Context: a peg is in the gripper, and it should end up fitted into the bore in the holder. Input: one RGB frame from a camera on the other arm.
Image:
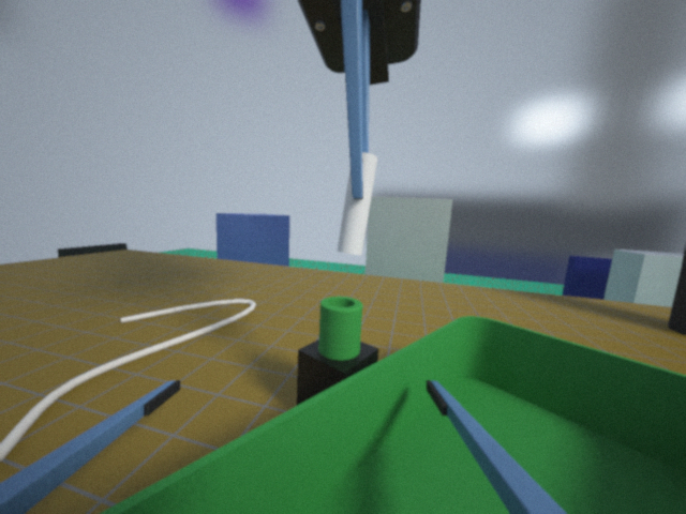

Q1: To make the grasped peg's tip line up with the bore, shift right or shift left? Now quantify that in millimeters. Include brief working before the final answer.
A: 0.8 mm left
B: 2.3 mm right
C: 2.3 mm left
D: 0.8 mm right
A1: Tip at (349, 253), bore at (341, 302)
Gap along the axis ≈ 23.7 mm
Pushed straight in, it lands at (346, 302)
Its miss has a component of 4.8 px right
Scale that way ≈ 2.1 px/mm
Offset = 4.8 / 2.1 = 2.3 mm
So: C

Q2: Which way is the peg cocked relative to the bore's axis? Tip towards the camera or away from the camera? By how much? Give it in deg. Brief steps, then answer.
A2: If it were straight, the peg would be seen about 82° from end-on
It's seen about 87° from end-on
Its tail end leans 87 - 82 = 5° away from the camera, so its tip points towards the camera
So: 5° towards

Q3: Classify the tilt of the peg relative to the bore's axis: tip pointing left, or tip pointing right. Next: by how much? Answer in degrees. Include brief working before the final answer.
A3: Tip at (349, 253)
30 mm back along its center line: (359, 188)
If it were straight, that would be at (352, 186)
The difference has a component of 7.1 px right
At about 2.22 px/mm, that's 7.1 / 2.22 = 3.2 mm
Its tail end leans asin(3.2 / 30) = 6° that way, so its tip points left
So: 6° left
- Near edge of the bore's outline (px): (341, 307)
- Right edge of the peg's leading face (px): (361, 255)
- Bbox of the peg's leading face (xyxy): [336, 251, 361, 255]
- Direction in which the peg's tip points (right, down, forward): [-0.16, 0.98, 0.07]
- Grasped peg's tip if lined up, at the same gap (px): (344, 253)
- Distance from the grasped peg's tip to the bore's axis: 2.5 mm
